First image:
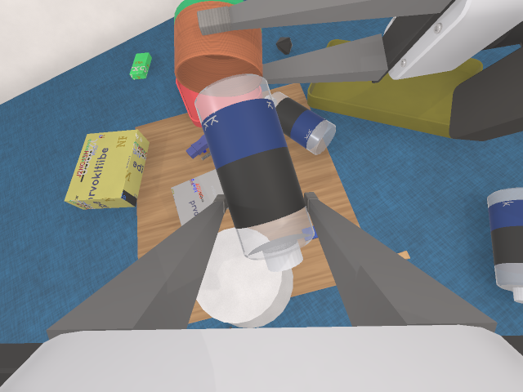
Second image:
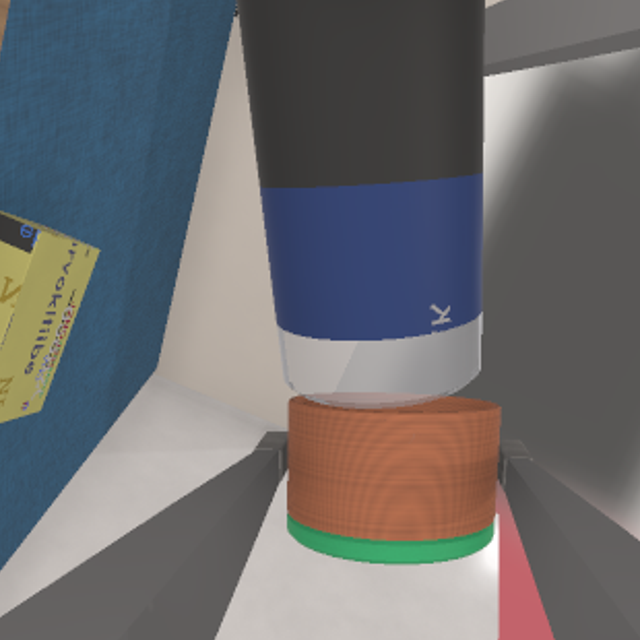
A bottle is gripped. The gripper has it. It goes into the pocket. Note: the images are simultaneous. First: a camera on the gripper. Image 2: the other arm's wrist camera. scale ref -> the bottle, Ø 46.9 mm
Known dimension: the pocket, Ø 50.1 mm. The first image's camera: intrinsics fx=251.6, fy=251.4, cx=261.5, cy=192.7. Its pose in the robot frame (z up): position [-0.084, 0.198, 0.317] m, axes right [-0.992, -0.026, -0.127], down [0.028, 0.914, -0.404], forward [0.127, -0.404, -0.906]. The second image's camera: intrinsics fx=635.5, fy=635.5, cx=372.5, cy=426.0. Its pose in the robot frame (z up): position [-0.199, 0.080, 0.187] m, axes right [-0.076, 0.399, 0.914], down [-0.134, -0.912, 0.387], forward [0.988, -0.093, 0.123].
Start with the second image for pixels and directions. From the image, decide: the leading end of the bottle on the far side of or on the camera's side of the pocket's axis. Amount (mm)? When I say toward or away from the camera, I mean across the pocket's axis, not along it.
5.9 mm to the camera's side

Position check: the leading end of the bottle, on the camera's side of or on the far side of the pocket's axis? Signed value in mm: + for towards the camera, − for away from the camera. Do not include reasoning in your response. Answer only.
5.9

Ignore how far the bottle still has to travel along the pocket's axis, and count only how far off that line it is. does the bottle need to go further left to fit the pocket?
no

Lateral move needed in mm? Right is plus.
3.2 mm

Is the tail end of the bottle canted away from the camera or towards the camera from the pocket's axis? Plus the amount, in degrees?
16 degrees towards

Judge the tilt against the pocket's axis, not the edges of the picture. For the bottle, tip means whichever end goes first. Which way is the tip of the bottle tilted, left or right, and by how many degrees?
Right, 5 degrees
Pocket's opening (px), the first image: (219, 79)
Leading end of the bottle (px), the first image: (230, 92)
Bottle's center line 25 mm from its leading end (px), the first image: (242, 130)
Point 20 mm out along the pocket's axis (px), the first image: (220, 111)
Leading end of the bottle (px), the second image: (382, 374)
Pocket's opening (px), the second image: (394, 401)
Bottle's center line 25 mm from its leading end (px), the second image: (376, 269)
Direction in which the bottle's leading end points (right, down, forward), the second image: [0.06, 0.91, 0.40]
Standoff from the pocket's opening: 6.8 mm
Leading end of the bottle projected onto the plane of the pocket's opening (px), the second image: (381, 402)
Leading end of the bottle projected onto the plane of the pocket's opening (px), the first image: (230, 81)

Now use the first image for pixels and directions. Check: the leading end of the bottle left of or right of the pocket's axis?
Right

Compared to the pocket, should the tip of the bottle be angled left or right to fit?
Right.

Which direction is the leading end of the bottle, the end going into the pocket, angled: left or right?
left
